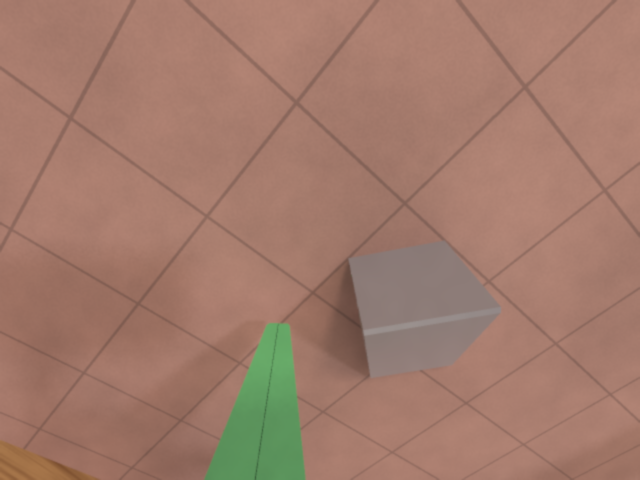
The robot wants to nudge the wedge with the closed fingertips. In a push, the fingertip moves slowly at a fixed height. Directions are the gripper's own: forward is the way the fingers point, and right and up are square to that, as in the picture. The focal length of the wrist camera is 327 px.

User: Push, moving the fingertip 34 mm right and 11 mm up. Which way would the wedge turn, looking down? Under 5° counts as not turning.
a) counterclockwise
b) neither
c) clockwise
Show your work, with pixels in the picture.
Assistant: The push goes from (278, 327) to (374, 303).
In the picture, it goes mostly right.
The center of mass is at (410, 318).
The push's line passes above the center of mass.
Pushing right, above the center of mass, turns it clockwise.
Answer: c

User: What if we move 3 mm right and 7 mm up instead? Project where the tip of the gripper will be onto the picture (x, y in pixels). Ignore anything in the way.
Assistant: (288, 312)
